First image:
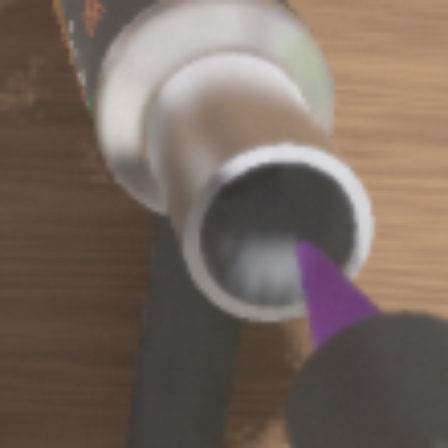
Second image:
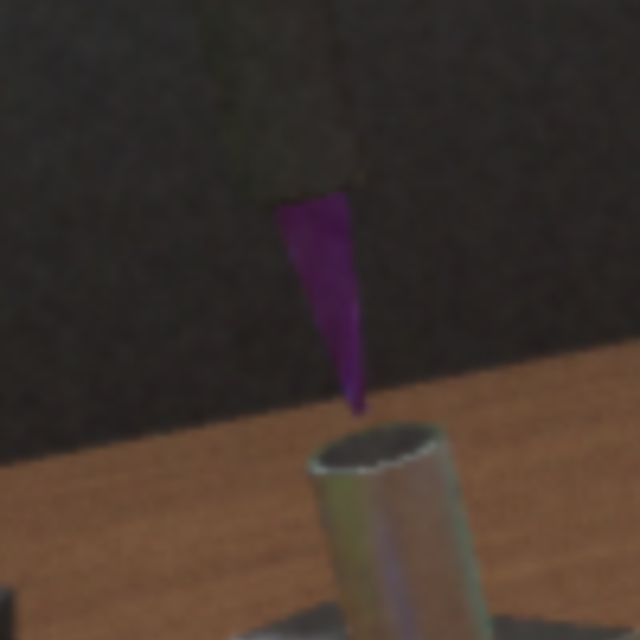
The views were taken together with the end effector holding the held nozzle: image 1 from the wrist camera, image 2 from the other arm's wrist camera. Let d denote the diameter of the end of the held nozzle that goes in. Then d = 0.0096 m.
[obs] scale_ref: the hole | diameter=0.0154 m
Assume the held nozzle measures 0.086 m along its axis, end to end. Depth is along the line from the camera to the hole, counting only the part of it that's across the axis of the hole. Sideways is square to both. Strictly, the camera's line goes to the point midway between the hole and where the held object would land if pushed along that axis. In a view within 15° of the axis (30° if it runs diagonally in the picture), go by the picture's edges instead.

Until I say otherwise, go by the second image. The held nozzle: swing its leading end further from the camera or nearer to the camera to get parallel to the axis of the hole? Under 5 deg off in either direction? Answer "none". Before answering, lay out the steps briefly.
If it were straight, the held nozzle would be seen about 74° from end-on
It's seen about 73° from end-on
Its tail end leans 74 - 73 = 1° nearer to the camera, so its leading end points further from the camera
Answer: none
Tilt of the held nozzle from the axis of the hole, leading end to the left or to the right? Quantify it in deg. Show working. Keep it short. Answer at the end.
Leading end at [360, 412]
50 mm back along its center line: [269, 32]
If it were straight, that would be at [269, 32]
The difference has a component of 0.6 px to the left
At about 8.23 px/mm, that's 0.6 / 8.23 = 0.1 mm
Its tail end leans asin(0.1 / 50) = 0° that way
Answer: 0 deg
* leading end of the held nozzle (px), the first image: [305, 250]
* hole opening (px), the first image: [279, 235]
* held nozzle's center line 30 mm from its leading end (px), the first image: [388, 403]
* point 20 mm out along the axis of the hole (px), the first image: [324, 325]
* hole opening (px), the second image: [376, 447]
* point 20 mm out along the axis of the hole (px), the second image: [341, 300]
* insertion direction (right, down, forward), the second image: [0.19, 0.95, 0.25]
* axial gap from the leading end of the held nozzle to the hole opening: 5.4 mm
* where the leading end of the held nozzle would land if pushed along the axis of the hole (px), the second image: [369, 451]
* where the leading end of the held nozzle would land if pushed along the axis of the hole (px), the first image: [293, 228]
